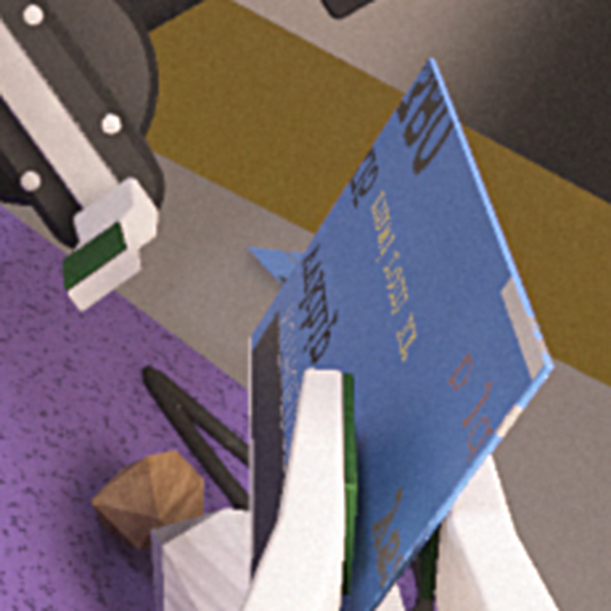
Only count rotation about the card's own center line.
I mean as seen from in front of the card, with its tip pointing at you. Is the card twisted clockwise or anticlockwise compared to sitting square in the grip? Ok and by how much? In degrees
anticlockwise, 28 deg

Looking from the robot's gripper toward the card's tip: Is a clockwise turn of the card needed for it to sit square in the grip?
no

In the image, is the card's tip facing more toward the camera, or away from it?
away
